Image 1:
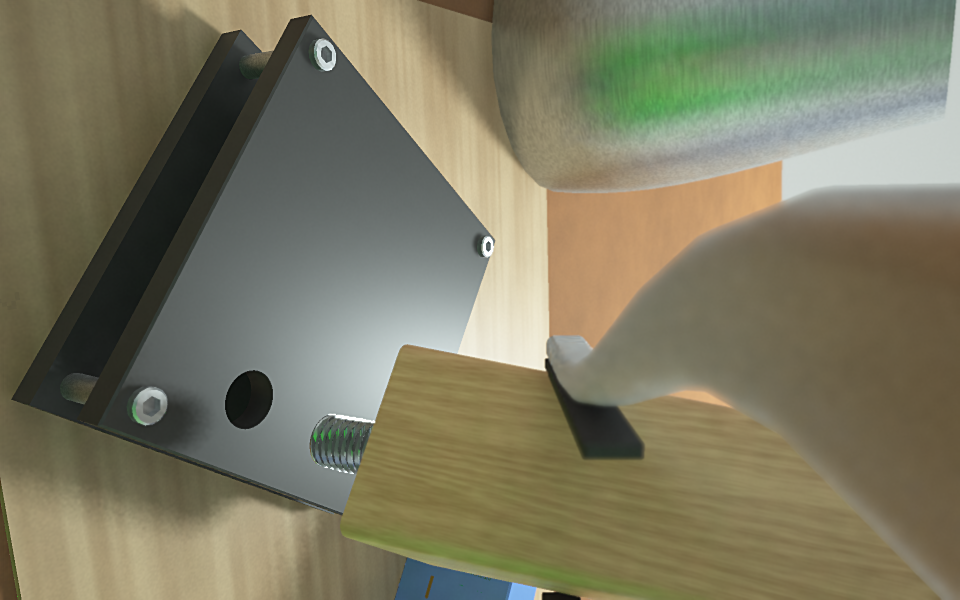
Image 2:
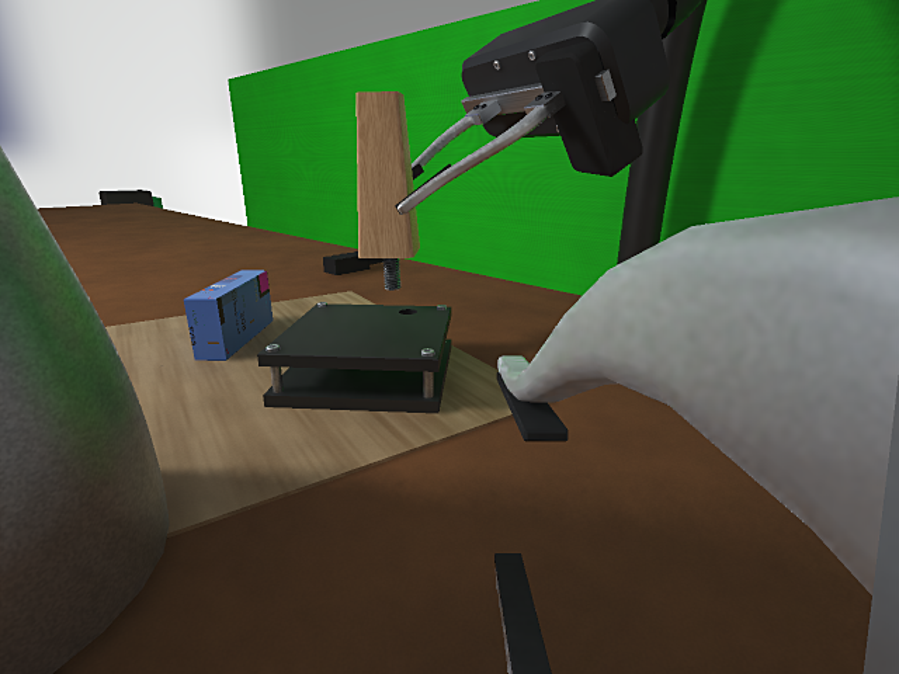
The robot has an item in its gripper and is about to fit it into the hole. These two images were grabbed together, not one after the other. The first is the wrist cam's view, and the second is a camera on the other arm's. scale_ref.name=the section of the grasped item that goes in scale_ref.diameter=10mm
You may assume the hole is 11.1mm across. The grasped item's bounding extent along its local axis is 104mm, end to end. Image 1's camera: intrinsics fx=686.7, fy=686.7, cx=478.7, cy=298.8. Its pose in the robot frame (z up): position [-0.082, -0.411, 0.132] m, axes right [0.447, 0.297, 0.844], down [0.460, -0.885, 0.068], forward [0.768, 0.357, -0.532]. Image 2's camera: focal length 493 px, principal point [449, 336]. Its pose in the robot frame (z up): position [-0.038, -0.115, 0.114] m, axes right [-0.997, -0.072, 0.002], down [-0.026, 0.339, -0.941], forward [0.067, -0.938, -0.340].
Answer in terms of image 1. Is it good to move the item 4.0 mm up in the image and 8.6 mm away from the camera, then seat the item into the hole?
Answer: Not yet. That move goes the wrong way. Move the item 4.0 mm up in the image and 8.6 mm towards the camera. Then push it straight in.
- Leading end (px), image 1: [327, 440]
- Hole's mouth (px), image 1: [249, 399]
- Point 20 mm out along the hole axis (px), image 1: [327, 416]
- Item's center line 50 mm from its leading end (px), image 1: [577, 491]
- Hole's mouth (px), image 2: [408, 311]
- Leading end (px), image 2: [392, 288]
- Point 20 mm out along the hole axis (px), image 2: [407, 278]
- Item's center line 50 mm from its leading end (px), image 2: [387, 201]
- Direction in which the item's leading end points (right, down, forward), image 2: [0.02, 0.93, 0.37]
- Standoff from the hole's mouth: 13.6 mm
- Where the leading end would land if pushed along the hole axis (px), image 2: [393, 310]
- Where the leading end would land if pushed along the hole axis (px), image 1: [277, 427]
